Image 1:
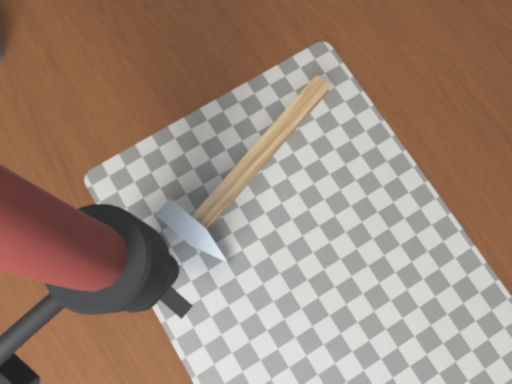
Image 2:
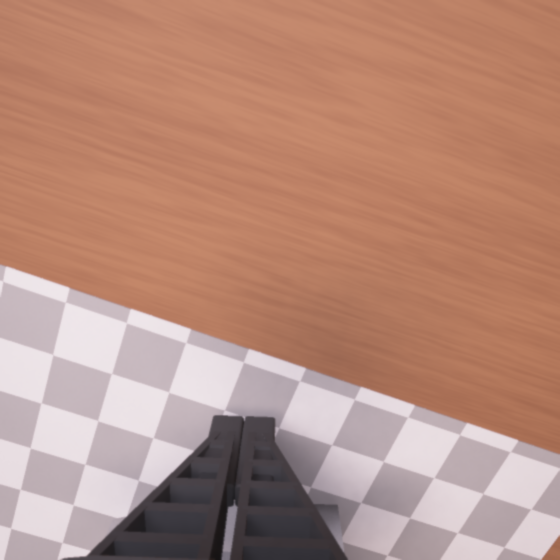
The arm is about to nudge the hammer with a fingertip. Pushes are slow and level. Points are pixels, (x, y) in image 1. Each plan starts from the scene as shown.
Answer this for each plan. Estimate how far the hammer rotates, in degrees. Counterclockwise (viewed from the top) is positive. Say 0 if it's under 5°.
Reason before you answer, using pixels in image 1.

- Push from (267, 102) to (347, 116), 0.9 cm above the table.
Center of mass: (200, 218)
Looking along the push, its line passes 14.3 cm left of the center of mass.
Pushing on the left turns it clockwise.
Answer: -19

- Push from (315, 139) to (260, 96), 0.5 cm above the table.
Center of mass: (200, 218)
Looking along the push, its line passes 14.9 cm right of the center of mass.
Pushing on the right turns it counterclockwise.
Answer: 23

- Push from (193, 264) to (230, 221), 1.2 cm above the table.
Center of mass: (200, 218)
Looking along the push, its line passes 2.6 cm right of the center of mass.
Pushing on the right turns it counterclockwise.
Answer: 41
